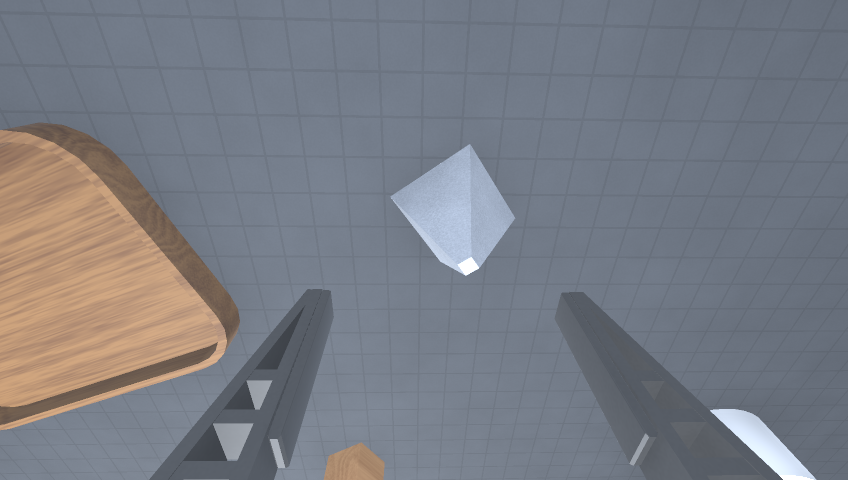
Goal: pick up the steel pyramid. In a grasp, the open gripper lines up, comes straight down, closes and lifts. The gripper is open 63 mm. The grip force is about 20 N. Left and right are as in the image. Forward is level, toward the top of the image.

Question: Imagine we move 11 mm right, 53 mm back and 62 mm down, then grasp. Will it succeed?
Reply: No

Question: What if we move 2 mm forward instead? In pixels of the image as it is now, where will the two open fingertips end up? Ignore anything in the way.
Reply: (332, 298) and (558, 300)

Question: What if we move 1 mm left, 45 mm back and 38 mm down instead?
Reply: (360, 330) and (505, 331)
